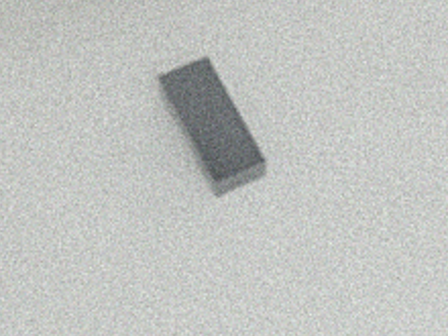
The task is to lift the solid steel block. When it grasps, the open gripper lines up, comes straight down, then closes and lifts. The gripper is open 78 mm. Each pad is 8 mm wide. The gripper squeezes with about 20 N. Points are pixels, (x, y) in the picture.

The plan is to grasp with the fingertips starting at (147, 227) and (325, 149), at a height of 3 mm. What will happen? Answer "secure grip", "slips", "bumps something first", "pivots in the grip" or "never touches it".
secure grip
